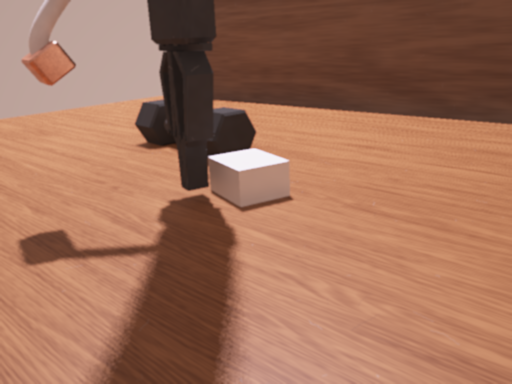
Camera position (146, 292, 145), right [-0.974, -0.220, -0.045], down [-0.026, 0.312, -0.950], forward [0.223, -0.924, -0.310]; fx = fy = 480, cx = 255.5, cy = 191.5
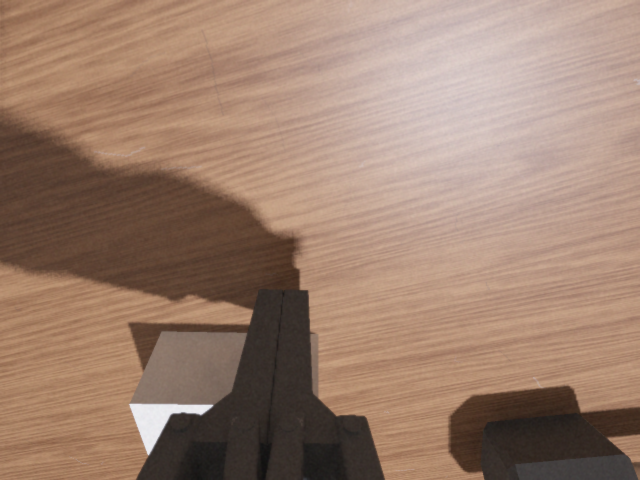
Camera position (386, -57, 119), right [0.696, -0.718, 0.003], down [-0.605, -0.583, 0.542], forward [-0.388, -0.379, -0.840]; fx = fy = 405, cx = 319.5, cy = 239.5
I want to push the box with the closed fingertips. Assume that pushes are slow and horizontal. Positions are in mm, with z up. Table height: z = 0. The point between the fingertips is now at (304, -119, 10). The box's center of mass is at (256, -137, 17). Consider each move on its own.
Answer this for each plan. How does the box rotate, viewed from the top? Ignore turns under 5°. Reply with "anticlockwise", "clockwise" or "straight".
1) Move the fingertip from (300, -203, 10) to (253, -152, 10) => clockwise
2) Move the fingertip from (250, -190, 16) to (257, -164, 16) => anticlockwise
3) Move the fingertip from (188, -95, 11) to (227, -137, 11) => anticlockwise
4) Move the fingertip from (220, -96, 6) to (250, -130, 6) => straight
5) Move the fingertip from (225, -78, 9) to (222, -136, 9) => anticlockwise
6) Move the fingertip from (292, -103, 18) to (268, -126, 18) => straight
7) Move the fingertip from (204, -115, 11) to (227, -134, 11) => anticlockwise
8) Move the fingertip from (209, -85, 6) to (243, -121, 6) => straight
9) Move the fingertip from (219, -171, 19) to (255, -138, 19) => straight
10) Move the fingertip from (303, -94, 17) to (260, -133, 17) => straight
